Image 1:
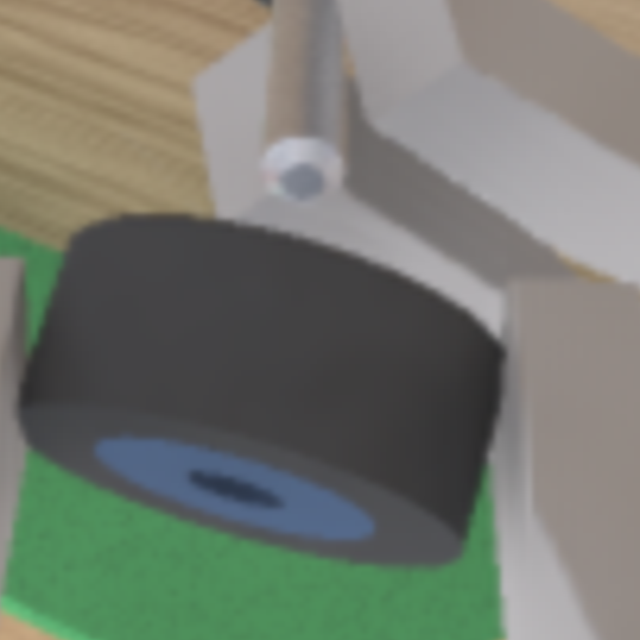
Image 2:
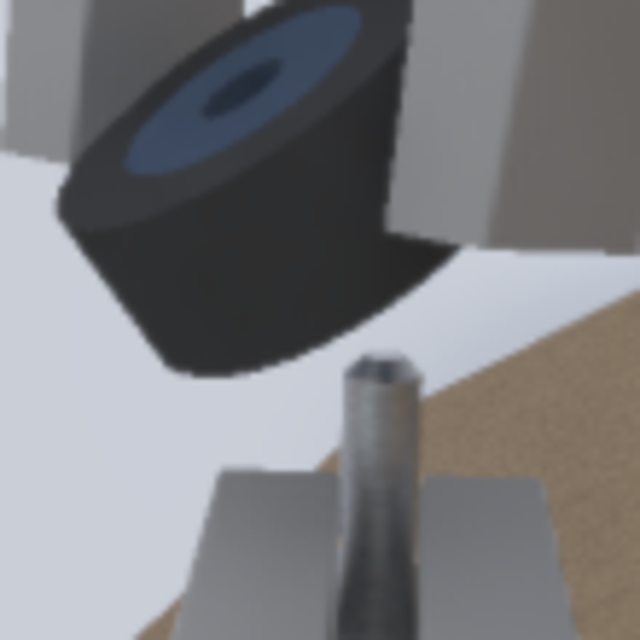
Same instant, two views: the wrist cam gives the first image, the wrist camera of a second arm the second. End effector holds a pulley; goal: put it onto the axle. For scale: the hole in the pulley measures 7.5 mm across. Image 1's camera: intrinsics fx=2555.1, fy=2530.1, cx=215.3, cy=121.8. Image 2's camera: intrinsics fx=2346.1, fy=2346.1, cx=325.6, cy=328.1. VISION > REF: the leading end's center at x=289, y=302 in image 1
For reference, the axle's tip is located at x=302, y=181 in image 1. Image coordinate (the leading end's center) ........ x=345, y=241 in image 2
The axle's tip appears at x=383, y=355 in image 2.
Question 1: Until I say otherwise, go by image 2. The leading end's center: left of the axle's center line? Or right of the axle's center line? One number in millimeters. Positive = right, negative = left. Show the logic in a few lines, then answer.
Leading end at x=345, y=241, axle at x=383, y=355
Gap along the axis ≈ 9.7 mm
Pushed straight on, it lands at x=342, y=361
Its miss has a component of 41.6 px left
Scale that way ≈ 12.54 px/mm
Offset = 41.6 / 12.54 = 3.3 mm
Final answer: -3.3
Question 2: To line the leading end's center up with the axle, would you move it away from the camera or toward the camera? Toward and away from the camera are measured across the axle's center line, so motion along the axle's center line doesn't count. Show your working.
Image 2: leading end at x=345, y=241, axle at x=383, y=355
Image 1: leading end at x=289, y=302, axle at x=302, y=181
Let g be the gap along the axis, d the offset away from image 2's camera, and s the offset to the right in image 2
s ≈ -3.3 mm
In image 2 it looks 8.9 mm out along the axis: 0.98 g + 0.22 d = 8.9
In image 1 it looks 9.2 mm out along the axis: 0.6 g - 0.57 d - 0.56 s = 9.2
Solving: g = 9.7 mm, d = -2.7 mm
Final answer: away
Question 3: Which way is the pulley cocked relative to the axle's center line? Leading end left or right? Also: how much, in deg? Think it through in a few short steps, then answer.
Leading end at x=345, y=241
10 mm back along its center line: x=276, y=140
If it were straight, that would be at x=348, y=113
The difference has a component of 70.1 px left
At about 12.97 px/mm, that's 70.1 / 12.97 = 5.4 mm
Its tail end leans asin(5.4 / 10) = 33° that way, so its leading end points right
Final answer: right, 33 deg
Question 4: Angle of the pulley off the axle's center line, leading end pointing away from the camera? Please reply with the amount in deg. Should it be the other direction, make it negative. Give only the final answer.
+16
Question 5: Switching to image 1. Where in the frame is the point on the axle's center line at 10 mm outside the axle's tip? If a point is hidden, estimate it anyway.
x=298, y=261
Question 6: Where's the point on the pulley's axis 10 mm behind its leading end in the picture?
x=252, y=426
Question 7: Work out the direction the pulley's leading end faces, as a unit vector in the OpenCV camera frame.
[0.28, -0.90, 0.34]
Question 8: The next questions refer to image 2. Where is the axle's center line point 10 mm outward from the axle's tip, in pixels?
x=387, y=232
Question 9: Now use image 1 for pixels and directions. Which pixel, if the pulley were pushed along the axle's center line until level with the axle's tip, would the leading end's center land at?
x=293, y=223
